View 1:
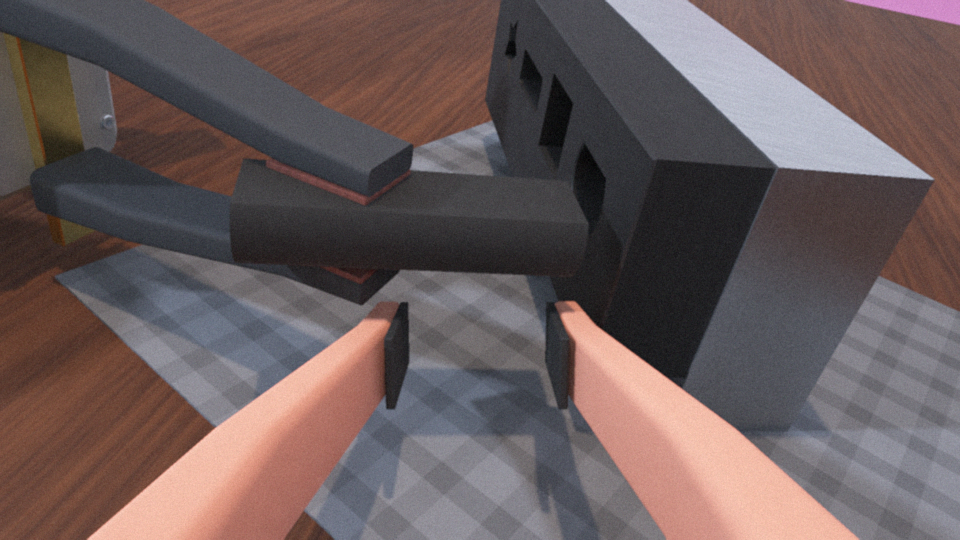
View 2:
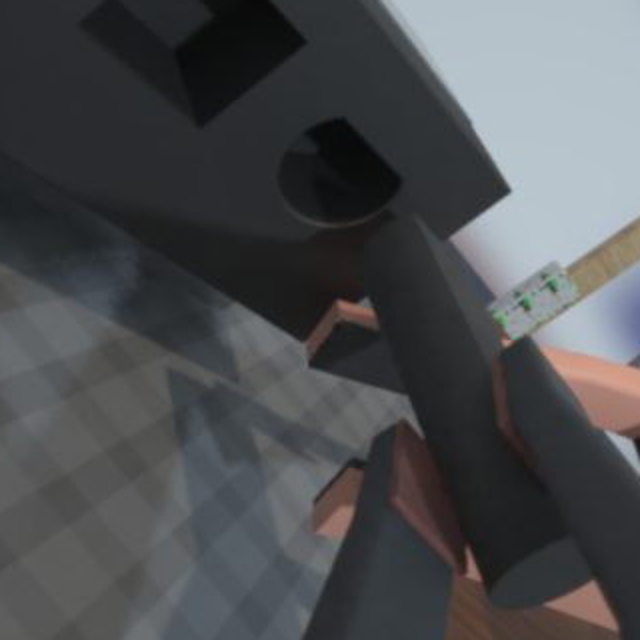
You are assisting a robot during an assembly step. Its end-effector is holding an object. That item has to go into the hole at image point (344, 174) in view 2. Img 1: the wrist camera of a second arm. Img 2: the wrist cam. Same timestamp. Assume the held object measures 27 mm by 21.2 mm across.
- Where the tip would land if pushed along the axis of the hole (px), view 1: (608, 228)
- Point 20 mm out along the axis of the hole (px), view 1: (521, 182)

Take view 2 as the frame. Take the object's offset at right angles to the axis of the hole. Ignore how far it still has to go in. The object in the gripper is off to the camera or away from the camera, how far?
Away from the camera, 21.7 mm.

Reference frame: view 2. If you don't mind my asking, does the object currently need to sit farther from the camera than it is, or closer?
closer
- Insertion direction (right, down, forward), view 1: [0.98, 0.04, 0.20]

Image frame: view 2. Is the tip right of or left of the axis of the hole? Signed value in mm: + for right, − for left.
6.5

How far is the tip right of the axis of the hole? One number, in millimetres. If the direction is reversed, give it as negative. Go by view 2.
6.5
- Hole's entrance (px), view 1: (586, 186)
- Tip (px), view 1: (570, 226)
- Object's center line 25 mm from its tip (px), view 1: (478, 221)
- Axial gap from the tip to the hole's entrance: 10.6 mm
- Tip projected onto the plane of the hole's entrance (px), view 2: (399, 229)

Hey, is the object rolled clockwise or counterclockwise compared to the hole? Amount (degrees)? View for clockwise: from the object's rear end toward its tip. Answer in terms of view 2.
0.0°
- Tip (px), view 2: (413, 257)
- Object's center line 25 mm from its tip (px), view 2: (448, 332)
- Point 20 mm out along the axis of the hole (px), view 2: (369, 232)
